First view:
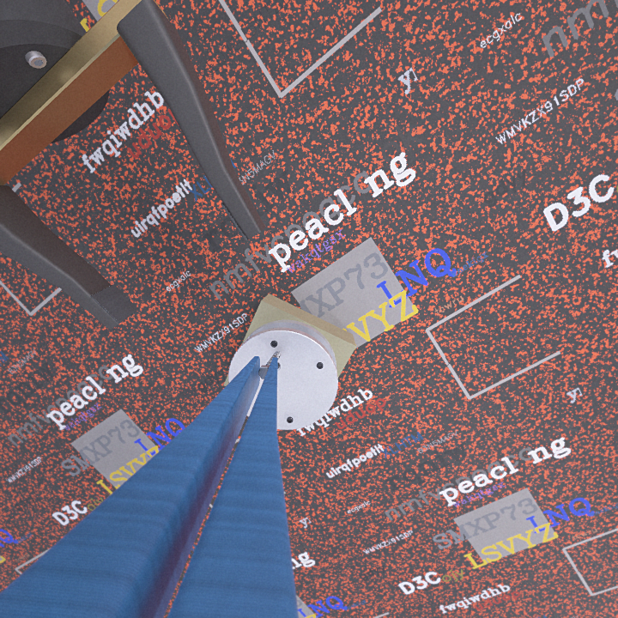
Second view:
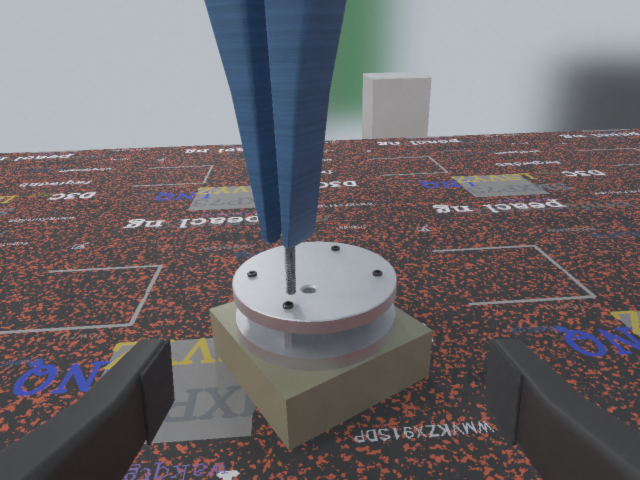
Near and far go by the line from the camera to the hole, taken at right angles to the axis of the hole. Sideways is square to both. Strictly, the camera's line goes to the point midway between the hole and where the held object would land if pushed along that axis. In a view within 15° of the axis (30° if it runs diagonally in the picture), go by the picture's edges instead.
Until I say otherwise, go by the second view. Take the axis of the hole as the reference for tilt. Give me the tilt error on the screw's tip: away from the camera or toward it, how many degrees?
Away from the camera, 5°
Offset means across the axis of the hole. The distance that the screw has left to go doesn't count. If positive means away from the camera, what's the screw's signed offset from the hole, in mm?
-6 mm
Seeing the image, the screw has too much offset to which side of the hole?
The left
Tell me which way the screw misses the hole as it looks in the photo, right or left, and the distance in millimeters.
Left, 7 millimeters
